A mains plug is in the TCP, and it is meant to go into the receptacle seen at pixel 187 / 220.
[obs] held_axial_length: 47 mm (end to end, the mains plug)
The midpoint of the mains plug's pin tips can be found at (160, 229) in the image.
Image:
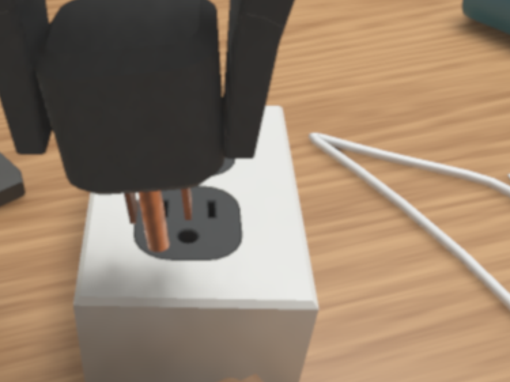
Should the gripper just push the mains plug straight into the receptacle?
No. Tilt the mains plug's back end 7° to the right, pivoting on its lower end. Shift the mains plug 6.6 mm to the right and 18.7 mm further from the camera. Then guide it straight in.
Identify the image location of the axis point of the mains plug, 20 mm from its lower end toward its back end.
(147, 153)
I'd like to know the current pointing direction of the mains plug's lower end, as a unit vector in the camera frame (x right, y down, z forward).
[0.12, 0.64, 0.75]
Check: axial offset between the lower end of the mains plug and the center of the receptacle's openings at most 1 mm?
No
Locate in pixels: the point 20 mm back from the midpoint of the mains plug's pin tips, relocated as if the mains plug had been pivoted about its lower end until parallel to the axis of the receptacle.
(160, 152)
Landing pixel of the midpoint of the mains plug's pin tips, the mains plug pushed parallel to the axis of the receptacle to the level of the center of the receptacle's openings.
(160, 270)
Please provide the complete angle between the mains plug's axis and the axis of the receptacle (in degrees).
7
